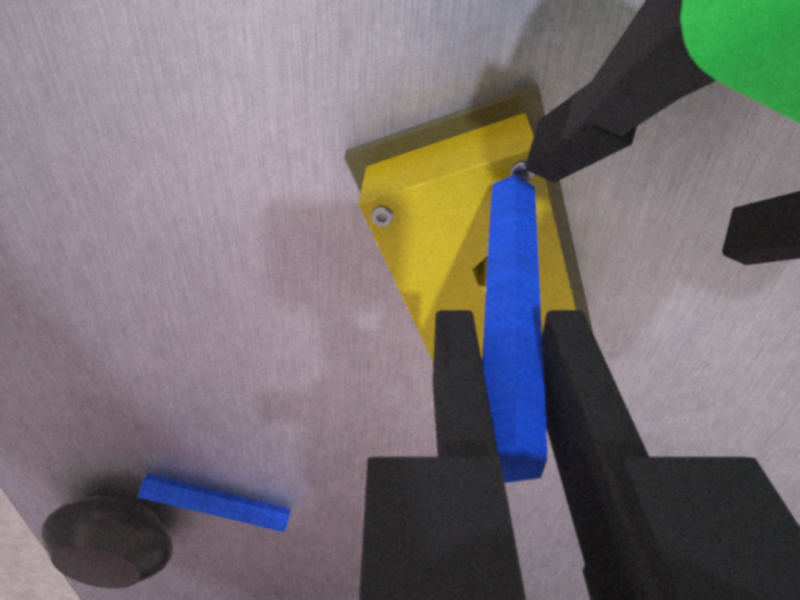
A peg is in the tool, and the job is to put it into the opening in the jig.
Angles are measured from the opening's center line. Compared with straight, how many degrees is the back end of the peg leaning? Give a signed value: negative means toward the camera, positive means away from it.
+4.5°
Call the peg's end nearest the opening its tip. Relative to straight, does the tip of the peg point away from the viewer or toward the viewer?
toward
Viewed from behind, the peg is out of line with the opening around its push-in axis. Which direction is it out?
Clockwise
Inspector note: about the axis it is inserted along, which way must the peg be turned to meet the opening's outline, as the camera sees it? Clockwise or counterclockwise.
counterclockwise
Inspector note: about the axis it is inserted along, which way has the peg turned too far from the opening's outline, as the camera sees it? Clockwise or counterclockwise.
clockwise
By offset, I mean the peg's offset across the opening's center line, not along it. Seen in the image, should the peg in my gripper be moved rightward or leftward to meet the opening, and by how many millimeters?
Leftward, 9 mm
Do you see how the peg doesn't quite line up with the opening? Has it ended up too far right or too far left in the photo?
It's ended up too far right.
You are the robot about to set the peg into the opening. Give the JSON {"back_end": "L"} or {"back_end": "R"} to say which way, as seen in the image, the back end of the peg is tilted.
{"back_end": "L"}
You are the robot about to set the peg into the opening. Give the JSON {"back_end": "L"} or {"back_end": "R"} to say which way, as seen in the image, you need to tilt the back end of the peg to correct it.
{"back_end": "R"}
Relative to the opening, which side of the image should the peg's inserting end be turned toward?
Left
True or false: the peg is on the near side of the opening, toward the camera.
True
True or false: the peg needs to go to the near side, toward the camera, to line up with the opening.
False
